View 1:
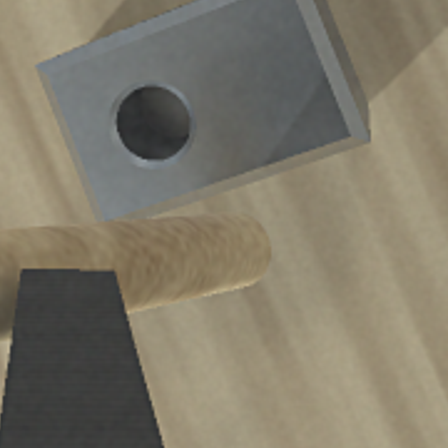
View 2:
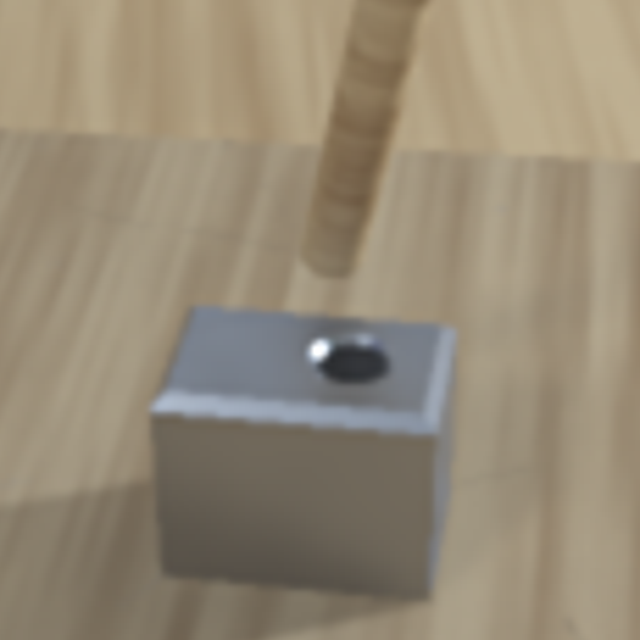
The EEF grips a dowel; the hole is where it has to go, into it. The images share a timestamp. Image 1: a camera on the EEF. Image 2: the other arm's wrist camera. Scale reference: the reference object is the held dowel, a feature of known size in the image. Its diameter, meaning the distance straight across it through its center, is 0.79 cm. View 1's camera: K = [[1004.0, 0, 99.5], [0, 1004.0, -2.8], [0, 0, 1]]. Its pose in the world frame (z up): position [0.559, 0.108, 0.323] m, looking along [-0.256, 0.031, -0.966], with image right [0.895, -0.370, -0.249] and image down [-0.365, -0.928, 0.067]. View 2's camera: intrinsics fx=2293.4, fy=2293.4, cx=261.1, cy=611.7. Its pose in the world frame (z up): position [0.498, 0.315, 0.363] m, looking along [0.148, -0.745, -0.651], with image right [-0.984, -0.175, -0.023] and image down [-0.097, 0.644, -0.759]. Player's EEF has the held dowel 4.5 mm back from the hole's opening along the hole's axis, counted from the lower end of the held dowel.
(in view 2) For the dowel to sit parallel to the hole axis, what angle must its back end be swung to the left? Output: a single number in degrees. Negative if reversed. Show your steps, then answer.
Tip at x=331, y=253
30 mm back along its center line: x=373, y=82
If it were straight, that would be at x=330, y=22
The difference has a component of 42.1 px to the right
At about 9.05 px/mm, that's 42.1 / 9.05 = 4.7 mm
Its back end leans asin(4.7 / 30) = 9° that way, so its tip points to the left
So: +9
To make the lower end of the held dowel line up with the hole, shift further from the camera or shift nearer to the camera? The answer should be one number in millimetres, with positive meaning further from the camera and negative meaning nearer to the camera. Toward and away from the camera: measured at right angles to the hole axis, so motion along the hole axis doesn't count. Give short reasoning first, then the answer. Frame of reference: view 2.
View 2: tip at x=331, y=253, hole at x=353, y=359
View 1: tip at x=236, y=249, hole at x=151, y=124
Let g be the gap along the axis, d the offset away from view 2's camera, and s the offset to the right in view 2
s ≈ -2.5 mm
In view 2 it looks 12.7 mm out along the axis: 0.83 g + 0.56 d = 12.7
In view 1 it looks 15.9 mm across the axis (down is positive): 0.97 d - 0.24 s = 15.9
Solving: g = 4.7 mm, d = 15.8 mm
So: -15.8
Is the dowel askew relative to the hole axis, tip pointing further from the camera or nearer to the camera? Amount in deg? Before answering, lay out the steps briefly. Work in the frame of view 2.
If it were straight, the dowel would be seen about 58° from end-on
It's seen about 39° from end-on
Its back end leans 58 - 39 = 19° nearer to the camera, so its tip points further from the camera
So: Further, 19°
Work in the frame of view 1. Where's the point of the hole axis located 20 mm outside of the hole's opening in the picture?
x=109, y=164
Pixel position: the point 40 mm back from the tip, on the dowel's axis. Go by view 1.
x=15, y=282
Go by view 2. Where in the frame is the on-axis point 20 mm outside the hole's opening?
x=353, y=209
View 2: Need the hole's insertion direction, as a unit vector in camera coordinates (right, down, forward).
[0.02, 0.76, 0.65]
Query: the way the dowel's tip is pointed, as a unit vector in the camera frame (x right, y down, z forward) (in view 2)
[-0.12, 0.49, 0.86]
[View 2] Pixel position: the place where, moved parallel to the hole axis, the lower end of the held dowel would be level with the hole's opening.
x=331, y=285
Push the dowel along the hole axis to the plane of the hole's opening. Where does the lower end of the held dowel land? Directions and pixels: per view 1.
x=241, y=236
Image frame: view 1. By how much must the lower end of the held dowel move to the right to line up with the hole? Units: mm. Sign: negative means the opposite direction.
-10.3
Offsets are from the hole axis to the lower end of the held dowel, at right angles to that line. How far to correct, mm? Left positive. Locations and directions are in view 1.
10.3 mm
